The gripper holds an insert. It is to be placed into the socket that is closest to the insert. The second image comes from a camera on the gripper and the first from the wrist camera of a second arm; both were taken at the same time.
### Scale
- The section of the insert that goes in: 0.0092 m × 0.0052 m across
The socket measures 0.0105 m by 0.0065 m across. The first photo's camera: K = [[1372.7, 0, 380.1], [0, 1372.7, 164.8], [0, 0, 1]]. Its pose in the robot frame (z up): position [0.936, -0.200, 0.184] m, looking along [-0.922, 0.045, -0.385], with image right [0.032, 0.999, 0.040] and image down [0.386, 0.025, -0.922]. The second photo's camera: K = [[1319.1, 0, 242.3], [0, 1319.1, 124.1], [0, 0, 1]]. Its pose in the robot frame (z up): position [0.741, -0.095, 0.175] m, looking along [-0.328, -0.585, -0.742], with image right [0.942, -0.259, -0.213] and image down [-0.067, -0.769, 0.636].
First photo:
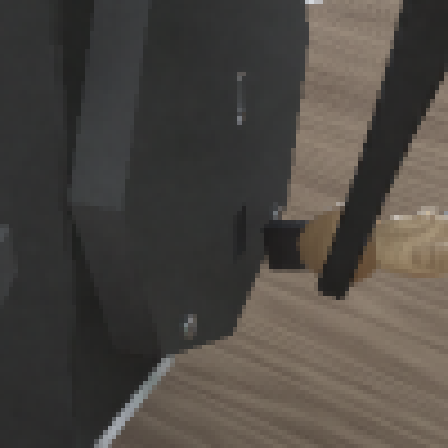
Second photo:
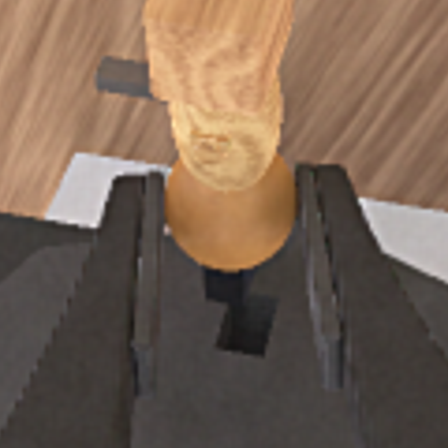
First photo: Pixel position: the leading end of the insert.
[269, 244]
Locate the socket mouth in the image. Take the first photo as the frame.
[240, 233]
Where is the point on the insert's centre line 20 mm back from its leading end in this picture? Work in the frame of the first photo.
[363, 245]
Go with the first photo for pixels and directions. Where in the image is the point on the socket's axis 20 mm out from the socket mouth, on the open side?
[334, 247]
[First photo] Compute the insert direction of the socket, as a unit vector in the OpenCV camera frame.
[-0.97, -0.13, 0.22]
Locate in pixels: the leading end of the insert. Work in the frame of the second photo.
[234, 276]
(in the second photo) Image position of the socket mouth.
[247, 322]
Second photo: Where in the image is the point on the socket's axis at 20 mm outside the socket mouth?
[250, 213]
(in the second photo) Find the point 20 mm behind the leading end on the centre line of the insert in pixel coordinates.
[229, 180]
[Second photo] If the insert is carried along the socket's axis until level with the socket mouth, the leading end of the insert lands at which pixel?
[233, 303]
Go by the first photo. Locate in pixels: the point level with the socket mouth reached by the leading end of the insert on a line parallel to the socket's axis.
[244, 240]
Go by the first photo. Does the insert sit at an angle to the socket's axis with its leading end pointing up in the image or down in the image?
Down
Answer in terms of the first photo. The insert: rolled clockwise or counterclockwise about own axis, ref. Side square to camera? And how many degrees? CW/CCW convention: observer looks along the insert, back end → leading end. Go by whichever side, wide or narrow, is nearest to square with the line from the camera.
Unclear from this view: somewhere between 14.0° counterclockwise and 61.0° counterclockwise. I'd look again from closer, or from another side.
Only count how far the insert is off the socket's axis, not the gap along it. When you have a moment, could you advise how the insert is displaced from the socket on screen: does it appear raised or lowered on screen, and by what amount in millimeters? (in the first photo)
Lowered, 1.3 mm
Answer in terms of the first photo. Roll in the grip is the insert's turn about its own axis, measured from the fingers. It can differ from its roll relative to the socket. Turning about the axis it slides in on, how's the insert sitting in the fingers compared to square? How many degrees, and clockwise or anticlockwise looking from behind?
16.9 degrees clockwise
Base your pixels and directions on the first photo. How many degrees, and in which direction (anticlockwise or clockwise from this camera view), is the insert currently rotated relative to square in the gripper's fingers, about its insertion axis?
16.9°, clockwise
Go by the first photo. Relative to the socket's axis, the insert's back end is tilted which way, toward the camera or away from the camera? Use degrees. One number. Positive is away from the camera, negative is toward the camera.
-3.4
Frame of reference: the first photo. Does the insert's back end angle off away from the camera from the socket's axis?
No
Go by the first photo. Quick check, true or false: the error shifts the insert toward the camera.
False
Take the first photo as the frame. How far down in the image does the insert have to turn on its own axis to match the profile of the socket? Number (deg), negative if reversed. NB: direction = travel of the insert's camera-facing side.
2.1
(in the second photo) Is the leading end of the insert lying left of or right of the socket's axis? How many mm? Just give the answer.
Left, 1.9 mm
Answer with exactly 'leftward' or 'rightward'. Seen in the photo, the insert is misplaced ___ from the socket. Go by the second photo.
leftward
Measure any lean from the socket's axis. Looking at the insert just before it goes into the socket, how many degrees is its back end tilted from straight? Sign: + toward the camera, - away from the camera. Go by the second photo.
+8.2°
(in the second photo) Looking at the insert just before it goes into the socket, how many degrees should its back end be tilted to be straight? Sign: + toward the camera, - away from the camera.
-8.2°
